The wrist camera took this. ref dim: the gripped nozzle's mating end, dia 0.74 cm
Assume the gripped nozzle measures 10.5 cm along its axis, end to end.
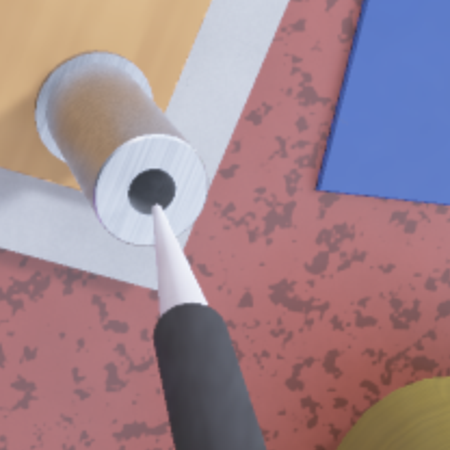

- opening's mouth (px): [151, 191]
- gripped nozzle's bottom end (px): [156, 209]

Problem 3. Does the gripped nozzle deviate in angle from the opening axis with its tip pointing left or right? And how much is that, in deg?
11 deg right

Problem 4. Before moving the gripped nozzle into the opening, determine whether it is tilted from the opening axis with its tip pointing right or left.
right

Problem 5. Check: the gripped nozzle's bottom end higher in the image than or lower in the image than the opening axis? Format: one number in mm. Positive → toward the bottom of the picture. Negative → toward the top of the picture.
0.5
